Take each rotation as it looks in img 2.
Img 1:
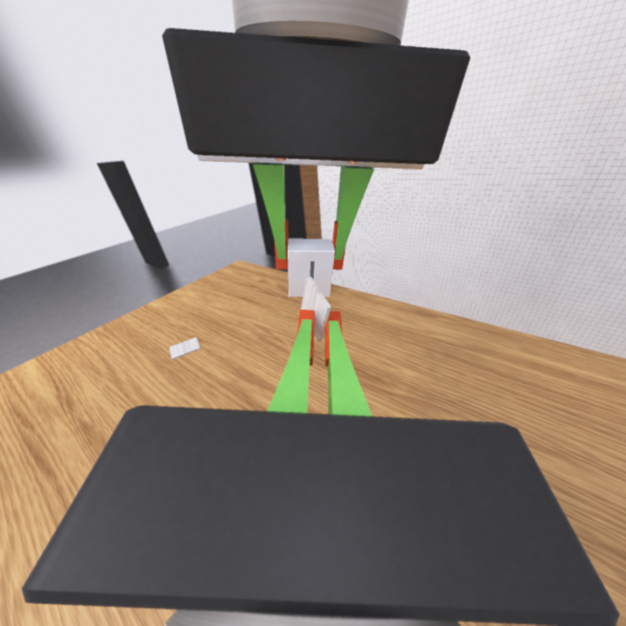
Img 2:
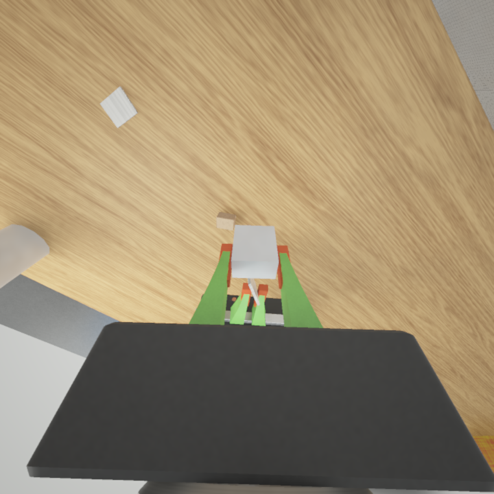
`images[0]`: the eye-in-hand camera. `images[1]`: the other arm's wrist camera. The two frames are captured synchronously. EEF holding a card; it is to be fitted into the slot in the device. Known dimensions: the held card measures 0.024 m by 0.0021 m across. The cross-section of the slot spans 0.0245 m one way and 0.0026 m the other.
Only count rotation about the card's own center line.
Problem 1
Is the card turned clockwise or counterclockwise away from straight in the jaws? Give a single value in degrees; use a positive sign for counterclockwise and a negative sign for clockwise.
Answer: 8
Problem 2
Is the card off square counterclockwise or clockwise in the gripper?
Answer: counterclockwise
